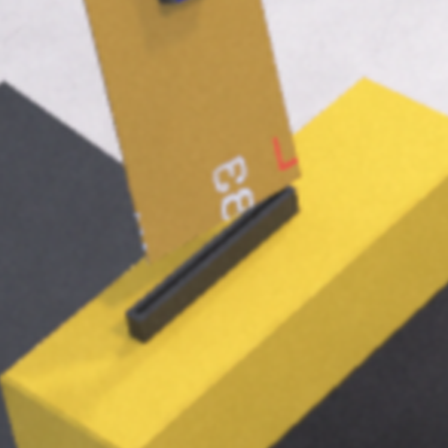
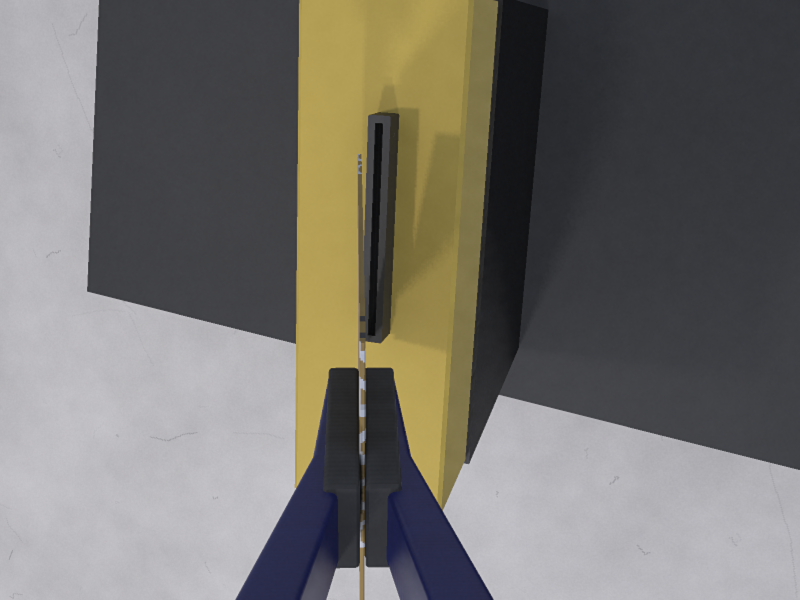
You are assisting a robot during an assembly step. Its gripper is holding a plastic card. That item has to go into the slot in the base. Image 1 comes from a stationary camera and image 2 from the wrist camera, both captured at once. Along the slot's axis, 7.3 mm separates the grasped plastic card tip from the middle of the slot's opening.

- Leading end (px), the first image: (227, 219)
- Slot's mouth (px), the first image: (212, 249)
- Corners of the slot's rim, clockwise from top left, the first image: (134, 310), (280, 187), (287, 190), (140, 314)
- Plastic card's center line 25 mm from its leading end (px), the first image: (205, 127)
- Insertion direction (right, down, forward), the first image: [0.13, 0.78, 0.61]
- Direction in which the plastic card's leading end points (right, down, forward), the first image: [0.22, 0.93, 0.28]
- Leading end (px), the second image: (359, 258)
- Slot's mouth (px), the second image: (375, 233)
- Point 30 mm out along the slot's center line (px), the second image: (336, 260)
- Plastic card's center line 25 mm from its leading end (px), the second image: (360, 305)
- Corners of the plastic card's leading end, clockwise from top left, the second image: (357, 159), (361, 159), (361, 346), (357, 346)
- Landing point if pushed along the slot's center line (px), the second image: (368, 251)
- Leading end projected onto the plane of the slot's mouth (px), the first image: (230, 240)
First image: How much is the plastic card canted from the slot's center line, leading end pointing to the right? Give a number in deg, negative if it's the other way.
3.3
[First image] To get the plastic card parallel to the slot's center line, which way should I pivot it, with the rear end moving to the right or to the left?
Right
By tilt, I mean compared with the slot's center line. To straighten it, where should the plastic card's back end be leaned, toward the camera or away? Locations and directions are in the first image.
It should be leaned toward the camera.
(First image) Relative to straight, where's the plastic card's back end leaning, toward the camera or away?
It's leaning away from the camera.
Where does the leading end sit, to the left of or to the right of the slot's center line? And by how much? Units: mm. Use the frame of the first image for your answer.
4.8 mm right
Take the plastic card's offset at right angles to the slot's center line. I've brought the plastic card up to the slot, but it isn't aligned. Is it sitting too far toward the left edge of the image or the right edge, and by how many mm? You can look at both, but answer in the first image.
The right edge, 4.8 mm
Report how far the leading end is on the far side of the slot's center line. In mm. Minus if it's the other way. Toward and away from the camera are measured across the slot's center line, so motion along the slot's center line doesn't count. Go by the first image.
2.0
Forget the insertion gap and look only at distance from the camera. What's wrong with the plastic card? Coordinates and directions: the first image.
Too far from the camera.
